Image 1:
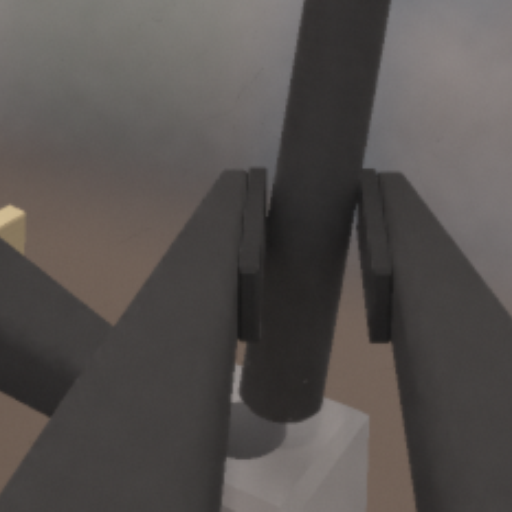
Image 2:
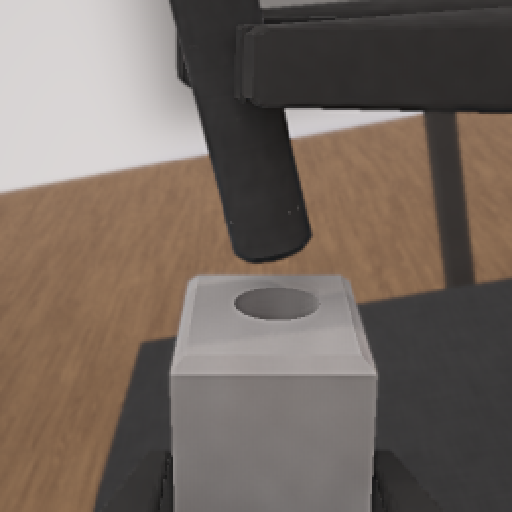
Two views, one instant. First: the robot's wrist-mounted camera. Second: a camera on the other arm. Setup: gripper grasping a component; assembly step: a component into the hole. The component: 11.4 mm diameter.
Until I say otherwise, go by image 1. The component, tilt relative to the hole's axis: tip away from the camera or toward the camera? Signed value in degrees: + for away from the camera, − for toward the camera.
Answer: -10
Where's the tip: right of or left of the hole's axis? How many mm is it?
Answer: 5 mm right
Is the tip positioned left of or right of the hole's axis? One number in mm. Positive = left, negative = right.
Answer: -5
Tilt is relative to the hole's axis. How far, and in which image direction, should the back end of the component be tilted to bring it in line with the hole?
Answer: 9° to the left
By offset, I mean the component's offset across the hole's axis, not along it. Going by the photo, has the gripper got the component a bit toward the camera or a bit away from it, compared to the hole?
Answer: A bit toward the camera, 3 mm.
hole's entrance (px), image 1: [245, 429]
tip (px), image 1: [278, 405]
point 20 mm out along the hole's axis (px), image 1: [245, 299]
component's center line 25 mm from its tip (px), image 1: [309, 224]
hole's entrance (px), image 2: [277, 303]
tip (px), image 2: [275, 251]
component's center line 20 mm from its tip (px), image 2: [241, 112]
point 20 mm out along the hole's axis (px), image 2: [278, 159]
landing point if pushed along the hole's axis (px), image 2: [274, 288]
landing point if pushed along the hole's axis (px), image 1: [278, 441]
